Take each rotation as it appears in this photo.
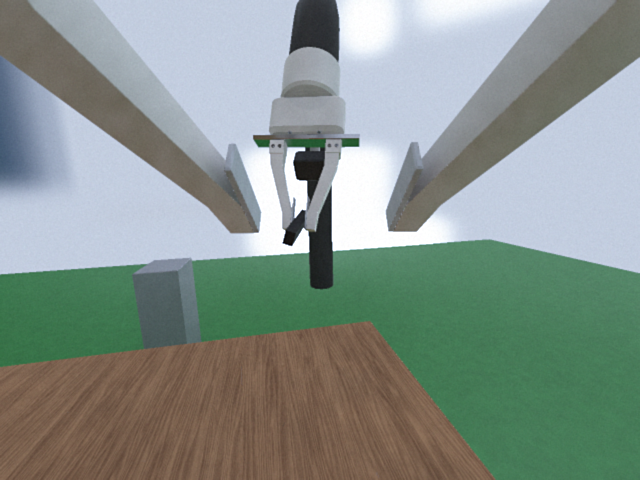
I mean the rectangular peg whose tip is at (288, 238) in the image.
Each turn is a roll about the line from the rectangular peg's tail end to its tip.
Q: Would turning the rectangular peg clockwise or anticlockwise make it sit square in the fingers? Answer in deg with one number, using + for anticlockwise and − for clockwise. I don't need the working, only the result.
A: 17
